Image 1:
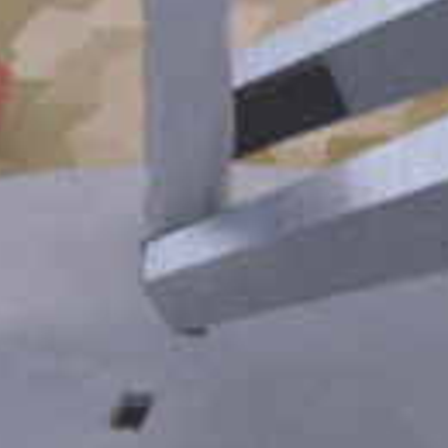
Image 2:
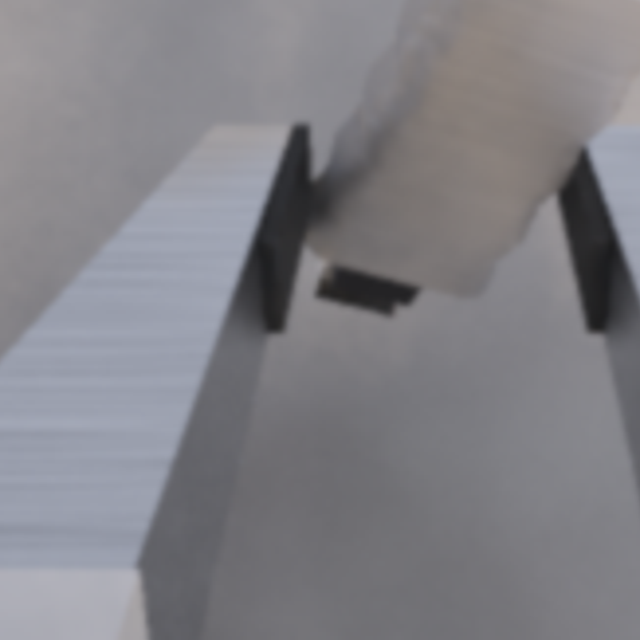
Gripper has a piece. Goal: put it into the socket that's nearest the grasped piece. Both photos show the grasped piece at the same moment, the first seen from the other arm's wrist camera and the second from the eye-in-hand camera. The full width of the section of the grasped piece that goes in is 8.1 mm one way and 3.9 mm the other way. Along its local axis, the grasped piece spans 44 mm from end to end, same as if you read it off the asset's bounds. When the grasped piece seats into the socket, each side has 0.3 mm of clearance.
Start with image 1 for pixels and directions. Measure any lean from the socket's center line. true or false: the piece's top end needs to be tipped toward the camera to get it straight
true
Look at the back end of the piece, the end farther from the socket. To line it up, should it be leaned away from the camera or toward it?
Toward it
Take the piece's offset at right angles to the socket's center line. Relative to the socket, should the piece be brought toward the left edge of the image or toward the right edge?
It should be brought toward the left edge.
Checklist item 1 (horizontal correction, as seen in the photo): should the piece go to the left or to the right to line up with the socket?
Left
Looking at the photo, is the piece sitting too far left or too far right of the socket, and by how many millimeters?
Too far right, 9.0 mm
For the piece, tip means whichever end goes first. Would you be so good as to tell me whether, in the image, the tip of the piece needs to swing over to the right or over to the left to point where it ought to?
It needs to swing 4.7° over to the right.
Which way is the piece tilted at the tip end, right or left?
Left
